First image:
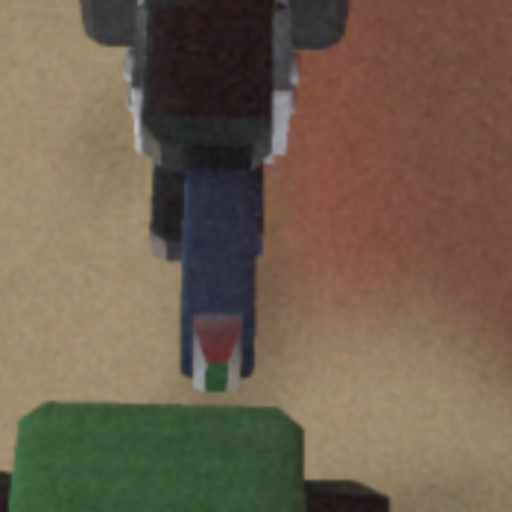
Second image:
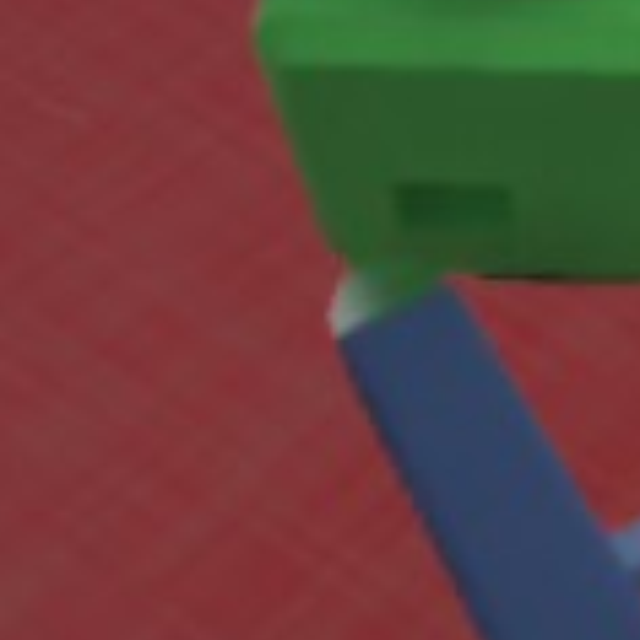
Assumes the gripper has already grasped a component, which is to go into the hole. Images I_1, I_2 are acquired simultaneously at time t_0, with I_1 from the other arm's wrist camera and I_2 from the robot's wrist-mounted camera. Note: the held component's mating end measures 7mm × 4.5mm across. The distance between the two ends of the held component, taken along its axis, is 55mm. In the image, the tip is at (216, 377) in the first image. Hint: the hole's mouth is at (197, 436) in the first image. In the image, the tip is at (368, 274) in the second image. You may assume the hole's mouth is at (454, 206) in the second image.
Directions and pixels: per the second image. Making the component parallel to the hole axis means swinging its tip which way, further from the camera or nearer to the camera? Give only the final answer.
Nearer
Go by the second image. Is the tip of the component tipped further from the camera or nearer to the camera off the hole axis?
Further
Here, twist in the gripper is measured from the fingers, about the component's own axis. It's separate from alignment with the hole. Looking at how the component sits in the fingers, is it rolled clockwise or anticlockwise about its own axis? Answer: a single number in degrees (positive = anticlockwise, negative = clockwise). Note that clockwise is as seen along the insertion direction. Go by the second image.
0
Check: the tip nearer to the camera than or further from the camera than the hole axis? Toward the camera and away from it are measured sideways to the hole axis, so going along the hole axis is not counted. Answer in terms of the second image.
Further
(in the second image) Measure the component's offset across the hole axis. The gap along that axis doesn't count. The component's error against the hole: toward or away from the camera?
Away
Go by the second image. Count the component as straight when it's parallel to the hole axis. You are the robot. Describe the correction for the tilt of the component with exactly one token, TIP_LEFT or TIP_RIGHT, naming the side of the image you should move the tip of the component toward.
TIP_RIGHT
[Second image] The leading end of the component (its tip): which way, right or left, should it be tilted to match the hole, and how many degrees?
Right, 30°
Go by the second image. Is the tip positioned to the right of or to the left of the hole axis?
Left
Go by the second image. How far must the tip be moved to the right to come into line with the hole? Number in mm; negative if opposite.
4.4
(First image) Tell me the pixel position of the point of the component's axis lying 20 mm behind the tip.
(218, 269)
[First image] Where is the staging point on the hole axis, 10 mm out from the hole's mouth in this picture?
(199, 340)
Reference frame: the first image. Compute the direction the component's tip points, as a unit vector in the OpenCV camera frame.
[-0.03, 0.48, -0.88]
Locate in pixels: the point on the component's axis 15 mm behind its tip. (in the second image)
(474, 465)
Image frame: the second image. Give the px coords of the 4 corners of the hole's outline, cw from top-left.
(386, 182), (510, 185), (519, 230), (399, 227)
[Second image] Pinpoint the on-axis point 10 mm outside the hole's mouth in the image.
(434, 348)
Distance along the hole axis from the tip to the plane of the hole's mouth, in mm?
3.9 mm
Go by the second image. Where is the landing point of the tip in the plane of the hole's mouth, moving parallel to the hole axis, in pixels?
(377, 220)
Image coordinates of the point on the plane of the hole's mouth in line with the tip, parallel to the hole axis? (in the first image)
(215, 417)
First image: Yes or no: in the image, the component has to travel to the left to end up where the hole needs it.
Yes
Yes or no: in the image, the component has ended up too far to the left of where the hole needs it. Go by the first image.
No
